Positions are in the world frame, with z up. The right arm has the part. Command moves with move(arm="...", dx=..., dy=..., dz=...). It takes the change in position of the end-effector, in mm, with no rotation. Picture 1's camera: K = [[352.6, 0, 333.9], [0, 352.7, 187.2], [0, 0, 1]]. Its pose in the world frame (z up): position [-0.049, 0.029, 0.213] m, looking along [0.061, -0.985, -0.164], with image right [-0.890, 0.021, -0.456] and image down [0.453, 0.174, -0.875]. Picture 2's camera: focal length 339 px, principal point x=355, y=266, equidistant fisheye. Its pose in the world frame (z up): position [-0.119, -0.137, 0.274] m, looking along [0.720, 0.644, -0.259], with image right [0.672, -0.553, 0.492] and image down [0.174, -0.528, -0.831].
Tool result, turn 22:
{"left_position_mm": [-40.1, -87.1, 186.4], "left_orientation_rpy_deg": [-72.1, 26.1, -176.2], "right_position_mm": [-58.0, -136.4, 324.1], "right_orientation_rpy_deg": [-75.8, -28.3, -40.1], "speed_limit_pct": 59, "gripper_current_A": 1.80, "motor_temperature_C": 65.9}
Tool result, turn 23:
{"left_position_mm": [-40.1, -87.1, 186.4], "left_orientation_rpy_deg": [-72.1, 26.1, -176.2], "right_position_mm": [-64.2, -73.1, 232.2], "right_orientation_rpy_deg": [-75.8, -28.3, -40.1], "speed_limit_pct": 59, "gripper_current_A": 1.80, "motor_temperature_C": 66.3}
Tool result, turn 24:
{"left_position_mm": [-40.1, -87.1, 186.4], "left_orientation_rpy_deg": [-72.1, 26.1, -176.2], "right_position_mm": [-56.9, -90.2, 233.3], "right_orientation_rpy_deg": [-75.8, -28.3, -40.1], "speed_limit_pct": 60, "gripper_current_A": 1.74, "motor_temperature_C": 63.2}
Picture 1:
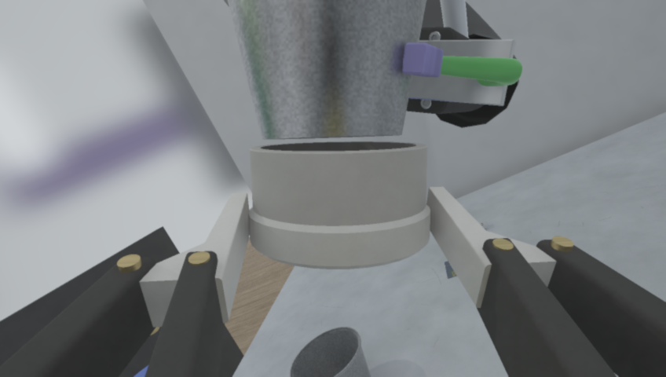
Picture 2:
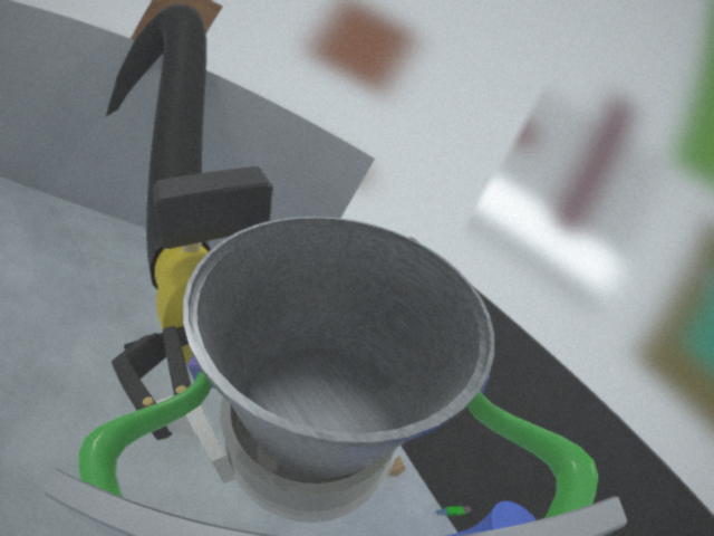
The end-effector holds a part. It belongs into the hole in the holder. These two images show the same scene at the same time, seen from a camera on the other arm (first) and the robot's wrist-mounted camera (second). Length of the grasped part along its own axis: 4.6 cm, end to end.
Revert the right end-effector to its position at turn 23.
move(arm="right", dx=-7.3, dy=17.1, dz=-1.1)
